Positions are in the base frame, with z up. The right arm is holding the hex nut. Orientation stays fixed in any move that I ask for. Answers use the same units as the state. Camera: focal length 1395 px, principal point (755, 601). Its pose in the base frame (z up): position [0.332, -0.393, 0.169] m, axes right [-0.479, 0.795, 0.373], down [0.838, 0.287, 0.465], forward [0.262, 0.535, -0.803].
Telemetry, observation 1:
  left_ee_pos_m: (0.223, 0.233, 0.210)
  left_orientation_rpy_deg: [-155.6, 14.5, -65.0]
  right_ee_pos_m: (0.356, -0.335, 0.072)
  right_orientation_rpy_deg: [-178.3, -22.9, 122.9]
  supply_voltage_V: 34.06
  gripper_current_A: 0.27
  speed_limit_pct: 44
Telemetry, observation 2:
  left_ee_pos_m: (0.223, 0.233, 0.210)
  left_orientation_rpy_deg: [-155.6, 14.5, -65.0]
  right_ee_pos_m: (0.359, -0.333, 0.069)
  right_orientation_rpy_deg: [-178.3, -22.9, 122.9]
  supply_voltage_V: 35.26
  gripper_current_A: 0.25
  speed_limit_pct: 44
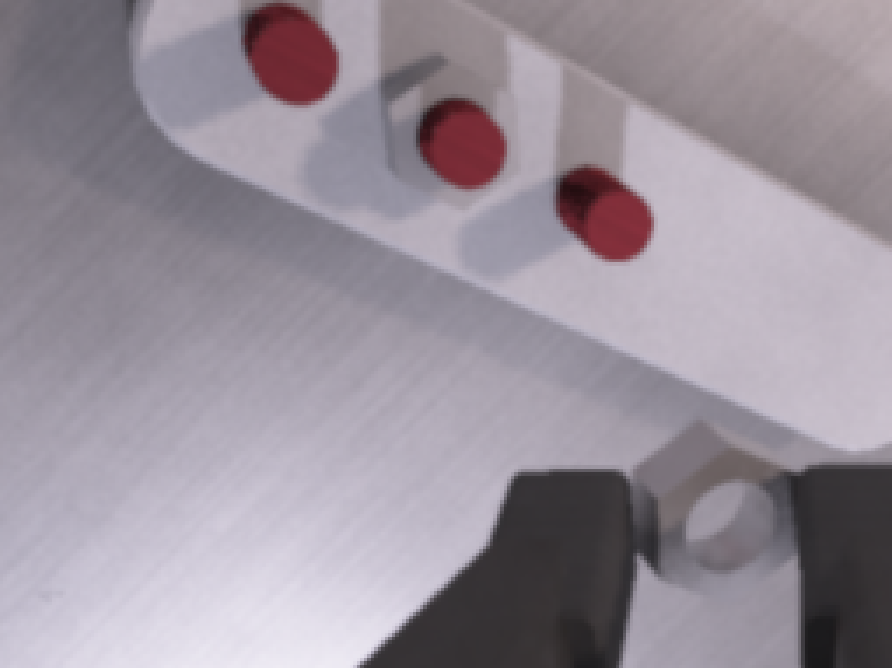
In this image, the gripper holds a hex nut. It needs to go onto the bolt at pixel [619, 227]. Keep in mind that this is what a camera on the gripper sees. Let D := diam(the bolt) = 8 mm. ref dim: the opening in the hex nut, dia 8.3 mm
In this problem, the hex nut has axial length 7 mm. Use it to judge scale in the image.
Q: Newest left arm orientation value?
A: [-155.6, 14.5, -65.0]
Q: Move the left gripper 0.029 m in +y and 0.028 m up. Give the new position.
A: (0.223, 0.262, 0.238)
